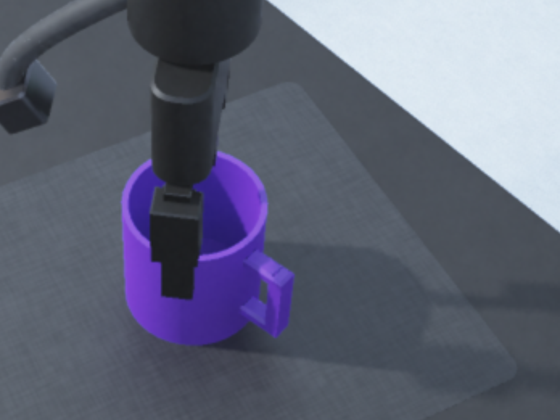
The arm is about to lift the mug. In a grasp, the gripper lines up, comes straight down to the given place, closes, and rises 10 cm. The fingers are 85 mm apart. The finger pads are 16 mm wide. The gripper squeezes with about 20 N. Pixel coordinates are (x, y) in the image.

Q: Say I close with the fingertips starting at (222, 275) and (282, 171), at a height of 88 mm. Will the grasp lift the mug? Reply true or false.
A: false
